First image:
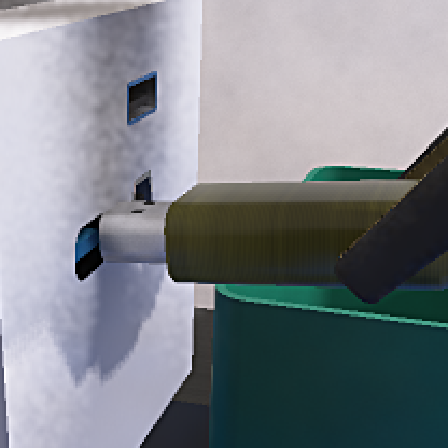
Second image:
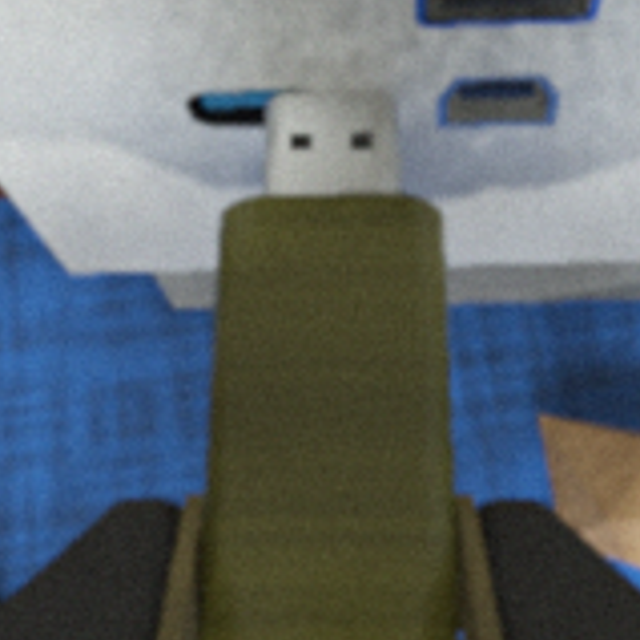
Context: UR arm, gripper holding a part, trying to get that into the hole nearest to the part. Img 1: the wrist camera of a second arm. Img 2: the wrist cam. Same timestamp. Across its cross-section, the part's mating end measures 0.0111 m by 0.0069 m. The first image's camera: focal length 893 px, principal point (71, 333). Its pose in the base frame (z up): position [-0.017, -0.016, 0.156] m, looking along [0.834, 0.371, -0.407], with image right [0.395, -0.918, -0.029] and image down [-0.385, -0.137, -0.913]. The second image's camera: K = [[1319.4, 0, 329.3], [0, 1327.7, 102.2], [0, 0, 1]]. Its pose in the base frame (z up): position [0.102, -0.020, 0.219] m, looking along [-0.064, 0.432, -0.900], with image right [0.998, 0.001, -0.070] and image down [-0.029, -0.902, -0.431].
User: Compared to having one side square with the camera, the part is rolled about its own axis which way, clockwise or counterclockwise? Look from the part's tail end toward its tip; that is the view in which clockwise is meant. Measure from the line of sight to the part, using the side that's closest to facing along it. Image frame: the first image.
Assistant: Counterclockwise
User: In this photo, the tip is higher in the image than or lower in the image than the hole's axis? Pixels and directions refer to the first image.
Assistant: Higher
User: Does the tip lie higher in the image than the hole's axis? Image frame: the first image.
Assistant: Yes
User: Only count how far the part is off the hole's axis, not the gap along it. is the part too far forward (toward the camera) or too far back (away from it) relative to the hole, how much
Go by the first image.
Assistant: too far back, 6.3 mm
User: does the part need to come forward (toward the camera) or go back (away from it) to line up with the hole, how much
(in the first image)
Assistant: forward, 6.3 mm
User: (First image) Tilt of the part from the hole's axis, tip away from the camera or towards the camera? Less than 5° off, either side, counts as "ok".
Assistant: ok
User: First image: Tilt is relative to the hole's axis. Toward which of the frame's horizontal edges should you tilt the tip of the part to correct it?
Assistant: Toward the top edge
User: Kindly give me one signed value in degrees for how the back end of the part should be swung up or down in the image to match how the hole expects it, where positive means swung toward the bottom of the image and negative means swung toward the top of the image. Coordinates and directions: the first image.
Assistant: +5°
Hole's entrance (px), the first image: (91, 246)
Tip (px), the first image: (112, 231)
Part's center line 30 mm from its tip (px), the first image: (332, 232)
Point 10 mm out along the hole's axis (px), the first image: (162, 254)
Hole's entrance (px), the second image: (254, 108)
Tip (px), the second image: (332, 110)
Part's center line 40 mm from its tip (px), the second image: (329, 609)
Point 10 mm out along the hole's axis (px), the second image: (251, 219)
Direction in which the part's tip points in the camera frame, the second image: [0.01, -0.86, 0.52]
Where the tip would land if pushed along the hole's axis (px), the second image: (332, 105)
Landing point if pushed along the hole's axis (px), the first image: (109, 231)
